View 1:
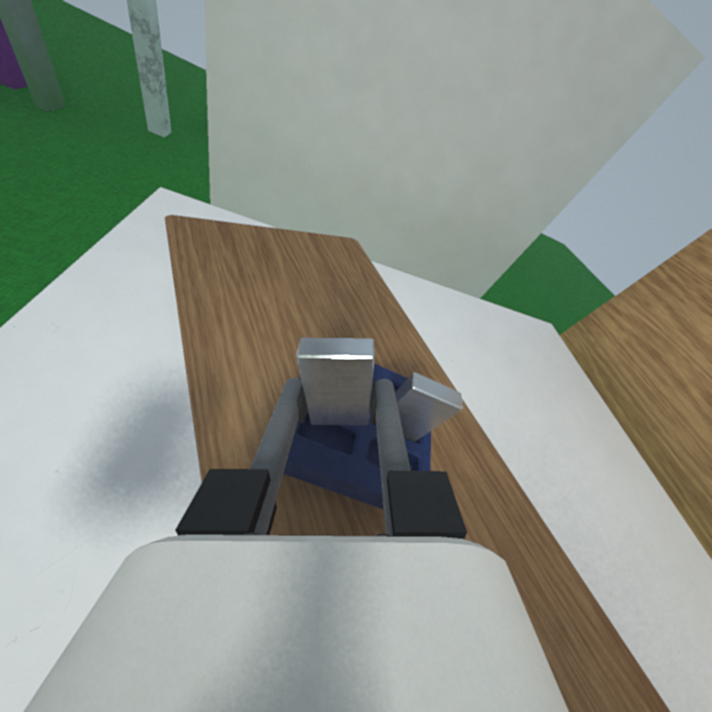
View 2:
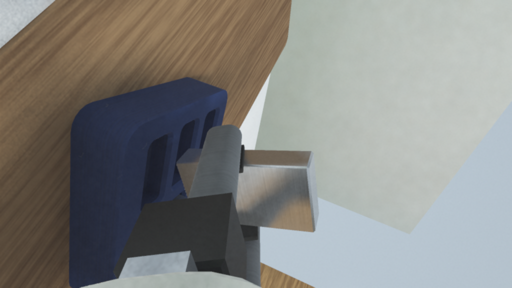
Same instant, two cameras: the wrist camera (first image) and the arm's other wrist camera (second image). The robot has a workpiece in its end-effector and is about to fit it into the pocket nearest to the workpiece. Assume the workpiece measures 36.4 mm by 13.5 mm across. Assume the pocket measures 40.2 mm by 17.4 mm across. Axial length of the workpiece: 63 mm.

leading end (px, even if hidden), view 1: (340, 416)
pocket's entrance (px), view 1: (329, 432)
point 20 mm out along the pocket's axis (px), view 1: (338, 420)
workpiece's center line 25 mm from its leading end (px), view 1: (338, 393)
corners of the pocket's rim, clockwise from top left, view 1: (305, 410), (358, 431), (353, 454), (296, 433)
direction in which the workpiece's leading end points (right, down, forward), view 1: [-0.01, 0.68, 0.73]
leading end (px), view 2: (191, 184)
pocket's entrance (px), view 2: (157, 174)
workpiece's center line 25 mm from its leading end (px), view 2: (235, 187)
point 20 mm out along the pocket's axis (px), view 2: (191, 189)
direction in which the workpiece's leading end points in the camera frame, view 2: [-0.94, -0.01, 0.34]
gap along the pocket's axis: 17 mm
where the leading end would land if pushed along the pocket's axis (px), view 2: (162, 172)
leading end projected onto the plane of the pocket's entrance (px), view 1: (332, 426)

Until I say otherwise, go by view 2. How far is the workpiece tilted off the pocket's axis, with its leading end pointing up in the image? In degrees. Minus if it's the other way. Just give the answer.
-17

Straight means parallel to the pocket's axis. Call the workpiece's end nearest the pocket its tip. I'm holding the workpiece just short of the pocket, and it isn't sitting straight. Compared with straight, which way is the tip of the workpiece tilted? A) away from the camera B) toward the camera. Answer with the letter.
A

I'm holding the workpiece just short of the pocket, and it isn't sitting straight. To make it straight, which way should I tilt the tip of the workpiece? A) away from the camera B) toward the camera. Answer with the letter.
B

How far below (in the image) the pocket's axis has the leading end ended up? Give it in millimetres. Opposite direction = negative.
-2

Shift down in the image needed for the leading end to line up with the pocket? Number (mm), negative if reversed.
2

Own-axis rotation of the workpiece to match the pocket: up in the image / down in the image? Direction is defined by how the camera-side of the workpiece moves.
up

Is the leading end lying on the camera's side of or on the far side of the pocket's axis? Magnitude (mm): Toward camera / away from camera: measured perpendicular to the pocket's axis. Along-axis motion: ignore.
5 mm to the far side

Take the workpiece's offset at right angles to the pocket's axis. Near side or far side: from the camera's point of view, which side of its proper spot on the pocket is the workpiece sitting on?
Far side
